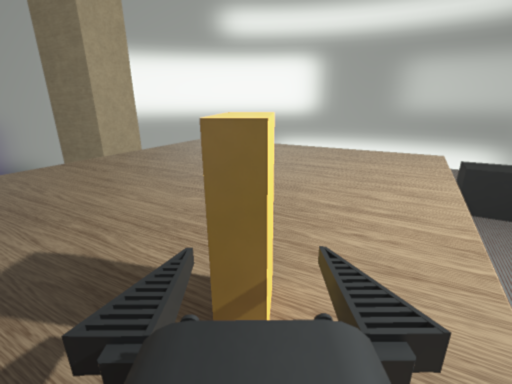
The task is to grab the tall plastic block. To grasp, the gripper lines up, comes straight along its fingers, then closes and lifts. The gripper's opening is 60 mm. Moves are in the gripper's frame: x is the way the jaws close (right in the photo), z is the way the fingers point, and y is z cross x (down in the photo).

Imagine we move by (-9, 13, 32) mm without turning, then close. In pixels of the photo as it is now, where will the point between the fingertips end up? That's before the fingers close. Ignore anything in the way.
(241, 245)

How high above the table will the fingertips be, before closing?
51 mm

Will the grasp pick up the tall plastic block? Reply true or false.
true

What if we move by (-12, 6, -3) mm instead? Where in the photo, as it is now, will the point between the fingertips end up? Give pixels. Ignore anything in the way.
(230, 269)

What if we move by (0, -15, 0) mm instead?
(255, 227)

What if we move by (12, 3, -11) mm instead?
(282, 273)

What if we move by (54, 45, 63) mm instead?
(327, 262)
